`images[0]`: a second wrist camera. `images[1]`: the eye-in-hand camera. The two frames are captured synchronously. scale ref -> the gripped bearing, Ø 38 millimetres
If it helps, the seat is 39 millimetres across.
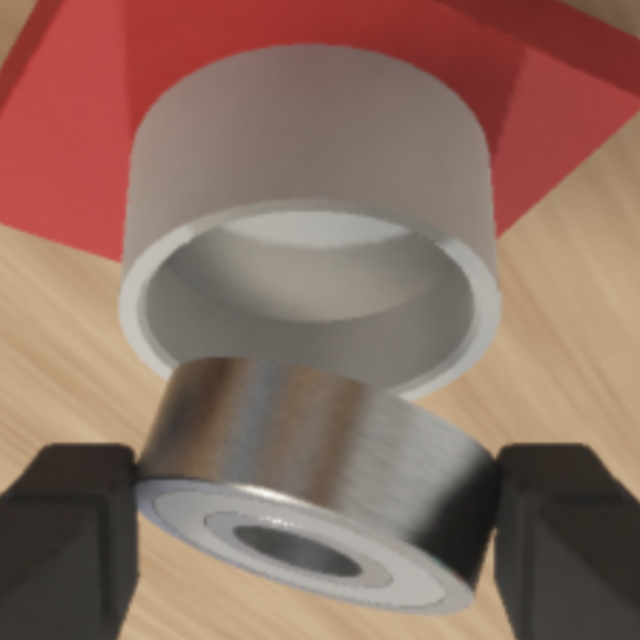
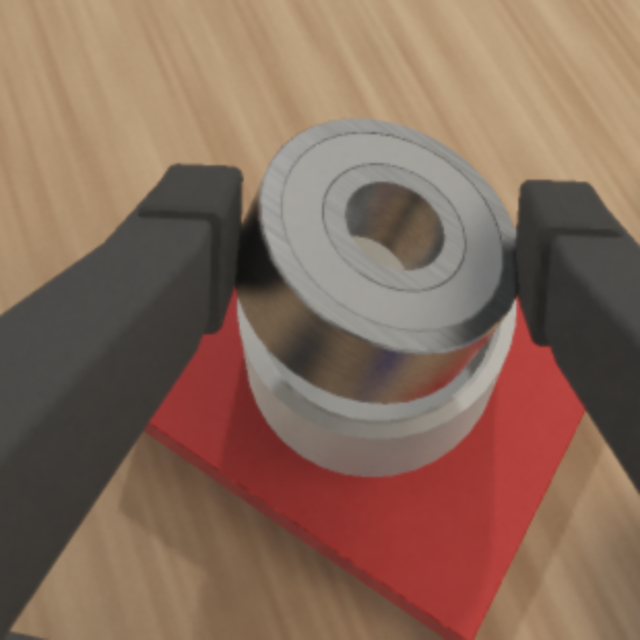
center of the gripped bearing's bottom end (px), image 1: (335, 437)
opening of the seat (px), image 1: (309, 320)
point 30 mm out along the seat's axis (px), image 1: (309, 549)
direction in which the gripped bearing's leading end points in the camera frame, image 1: [0.30, -0.90, 0.32]
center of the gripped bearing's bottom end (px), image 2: (362, 278)
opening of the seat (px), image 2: (378, 295)
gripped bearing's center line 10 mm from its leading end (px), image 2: (386, 238)
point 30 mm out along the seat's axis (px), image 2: (386, 210)
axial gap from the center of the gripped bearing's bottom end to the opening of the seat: 19.3 mm
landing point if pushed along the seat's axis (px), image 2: (359, 327)
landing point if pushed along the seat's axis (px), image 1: (334, 292)
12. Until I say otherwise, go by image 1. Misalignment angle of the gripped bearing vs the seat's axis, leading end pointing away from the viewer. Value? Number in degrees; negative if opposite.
-11.7
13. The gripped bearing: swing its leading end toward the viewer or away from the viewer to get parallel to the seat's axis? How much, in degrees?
11.7 degrees away
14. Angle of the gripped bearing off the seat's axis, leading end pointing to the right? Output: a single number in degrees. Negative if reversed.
17.6
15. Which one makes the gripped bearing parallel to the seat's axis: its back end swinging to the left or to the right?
right
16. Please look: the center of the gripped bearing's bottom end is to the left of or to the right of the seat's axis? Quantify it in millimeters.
2.8 mm right
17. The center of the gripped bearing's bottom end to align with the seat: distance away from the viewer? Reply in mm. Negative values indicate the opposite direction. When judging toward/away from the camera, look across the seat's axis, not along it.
5.5
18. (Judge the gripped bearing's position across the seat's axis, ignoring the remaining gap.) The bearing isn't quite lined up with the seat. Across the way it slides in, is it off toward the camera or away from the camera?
toward
